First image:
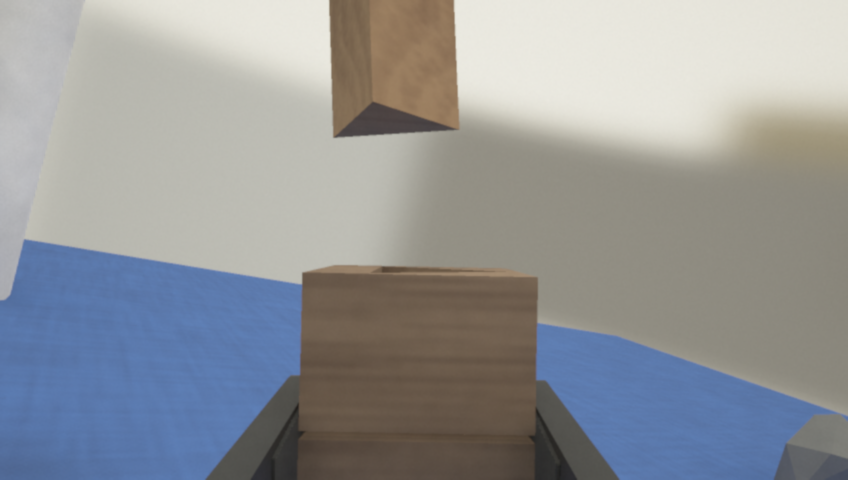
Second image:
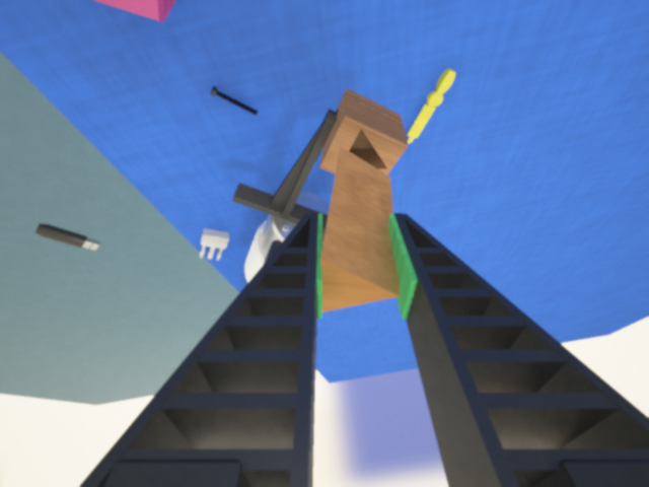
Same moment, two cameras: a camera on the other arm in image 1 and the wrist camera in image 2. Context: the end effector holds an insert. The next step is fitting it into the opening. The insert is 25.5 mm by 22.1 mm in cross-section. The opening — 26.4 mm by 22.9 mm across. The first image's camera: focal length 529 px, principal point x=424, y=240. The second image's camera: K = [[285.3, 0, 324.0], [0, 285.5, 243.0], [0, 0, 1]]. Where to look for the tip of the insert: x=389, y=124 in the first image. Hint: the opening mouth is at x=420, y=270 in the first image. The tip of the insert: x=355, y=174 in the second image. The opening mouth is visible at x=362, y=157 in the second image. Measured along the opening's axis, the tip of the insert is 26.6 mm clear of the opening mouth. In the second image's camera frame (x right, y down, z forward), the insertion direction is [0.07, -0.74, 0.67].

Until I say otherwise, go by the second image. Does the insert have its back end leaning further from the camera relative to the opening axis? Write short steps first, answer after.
If it were straight, the insert would be seen about 35° from end-on
It's seen about 32° from end-on
Its back end leans 35 - 32 = 3° nearer to the camera, so its leading end points further from the camera
=> no
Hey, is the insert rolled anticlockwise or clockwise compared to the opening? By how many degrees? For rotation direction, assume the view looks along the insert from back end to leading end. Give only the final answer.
23° anticlockwise
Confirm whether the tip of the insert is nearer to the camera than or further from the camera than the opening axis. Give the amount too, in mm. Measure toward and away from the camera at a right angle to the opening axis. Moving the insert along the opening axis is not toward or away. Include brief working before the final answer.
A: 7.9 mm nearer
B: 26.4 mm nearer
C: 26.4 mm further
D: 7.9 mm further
The second image: leading end at x=355, y=174, opening at x=362, y=157
The first image: leading end at x=389, y=124, opening at x=420, y=270
Let g be the gap along the axis, d the offset away from the second image's camera, and s the offset to the right in the second image
s ≈ -3.0 mm
In the second image it looks 7.0 mm out along the axis: 0.52 g + 0.85 d + 0.02 s = 7.0
In the first image it looks 26.8 mm out along the axis: 1.0 g - 0.04 d + 0.02 s = 26.8
Solving: g = 26.5 mm, d = -7.9 mm
=> A
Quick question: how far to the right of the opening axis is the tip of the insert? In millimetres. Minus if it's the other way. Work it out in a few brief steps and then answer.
Leading end at x=355, y=174, opening at x=362, y=157
Gap along the axis ≈ 26.6 mm
Pushed straight in, it lands at x=355, y=143
Its miss has a component of 5.9 px to the left
Scale that way ≈ 2.01 px/mm
Offset = 5.9 / 2.01 = 2.9 mm
=> -2.9
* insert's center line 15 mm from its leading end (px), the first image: x=386, y=45
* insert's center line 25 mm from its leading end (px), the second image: x=353, y=211
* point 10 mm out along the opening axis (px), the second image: x=362, y=168
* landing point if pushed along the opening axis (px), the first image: x=385, y=267
